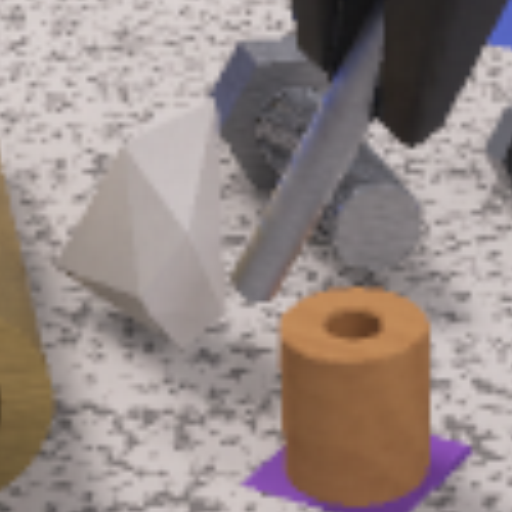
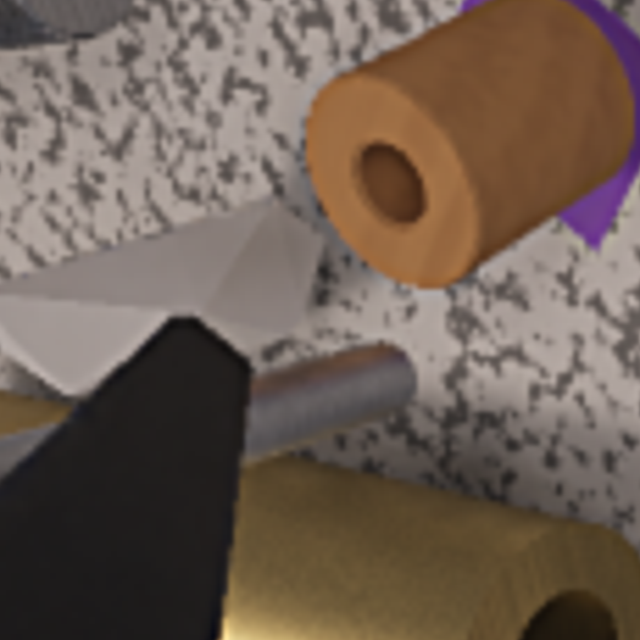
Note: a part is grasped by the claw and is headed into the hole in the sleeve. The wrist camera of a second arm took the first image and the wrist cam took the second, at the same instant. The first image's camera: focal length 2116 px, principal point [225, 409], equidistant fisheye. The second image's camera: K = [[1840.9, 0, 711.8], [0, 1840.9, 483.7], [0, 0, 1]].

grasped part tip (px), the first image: [254, 283]
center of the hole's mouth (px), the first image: [353, 322]
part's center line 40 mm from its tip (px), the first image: [375, 59]
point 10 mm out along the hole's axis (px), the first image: [352, 257]
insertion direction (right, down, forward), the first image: [0.05, 0.85, 0.53]
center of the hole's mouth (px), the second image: [388, 186]
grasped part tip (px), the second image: [383, 378]
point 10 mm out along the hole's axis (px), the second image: [308, 232]
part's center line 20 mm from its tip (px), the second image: [263, 414]
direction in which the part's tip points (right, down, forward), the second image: [0.29, -0.19, 0.94]
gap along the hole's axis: 9.4 mm
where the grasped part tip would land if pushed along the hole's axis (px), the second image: [453, 330]
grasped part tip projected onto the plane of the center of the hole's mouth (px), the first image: [257, 346]

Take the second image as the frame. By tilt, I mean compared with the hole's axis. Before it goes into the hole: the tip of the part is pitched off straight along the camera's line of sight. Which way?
Away from the lens

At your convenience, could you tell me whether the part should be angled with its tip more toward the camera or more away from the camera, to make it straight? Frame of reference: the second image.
Toward

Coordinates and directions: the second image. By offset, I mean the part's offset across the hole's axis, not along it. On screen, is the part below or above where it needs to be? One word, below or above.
below

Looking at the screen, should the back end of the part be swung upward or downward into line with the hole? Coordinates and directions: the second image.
downward
